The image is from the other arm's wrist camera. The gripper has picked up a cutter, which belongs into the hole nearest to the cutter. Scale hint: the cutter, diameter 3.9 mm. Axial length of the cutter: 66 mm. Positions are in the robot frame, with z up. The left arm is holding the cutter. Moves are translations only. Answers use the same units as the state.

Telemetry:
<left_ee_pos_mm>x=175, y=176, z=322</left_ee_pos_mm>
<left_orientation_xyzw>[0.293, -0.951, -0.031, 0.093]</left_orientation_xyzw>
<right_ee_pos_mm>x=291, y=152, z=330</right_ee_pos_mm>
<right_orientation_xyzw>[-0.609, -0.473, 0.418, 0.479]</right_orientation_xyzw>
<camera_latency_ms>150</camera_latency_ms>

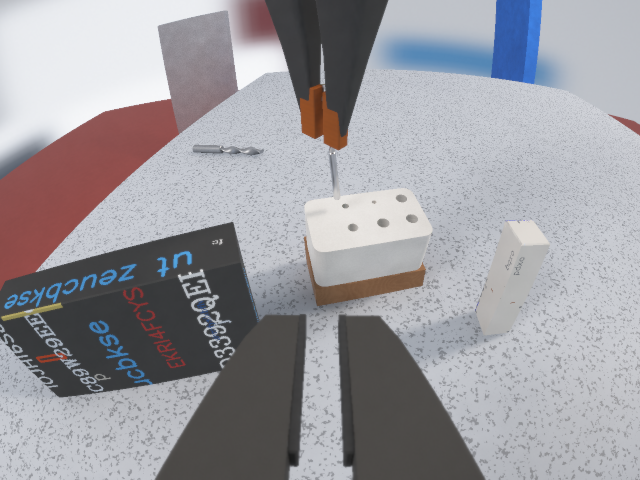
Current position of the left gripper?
x=175, y=176, z=322
